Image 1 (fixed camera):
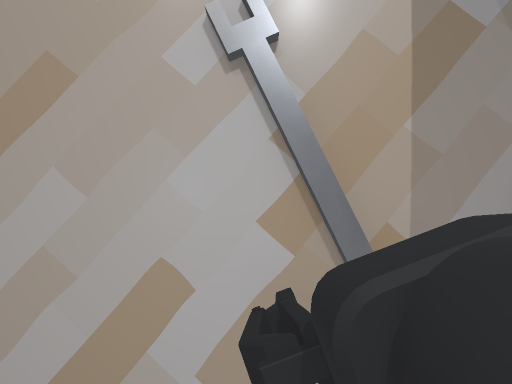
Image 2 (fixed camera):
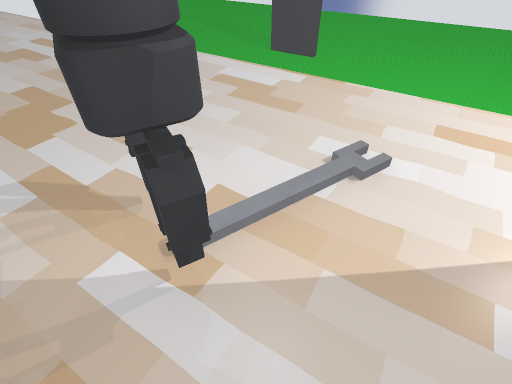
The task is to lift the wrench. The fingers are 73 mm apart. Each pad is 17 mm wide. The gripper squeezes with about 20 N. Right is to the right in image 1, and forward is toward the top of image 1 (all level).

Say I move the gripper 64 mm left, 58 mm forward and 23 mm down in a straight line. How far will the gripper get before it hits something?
About 39 mm
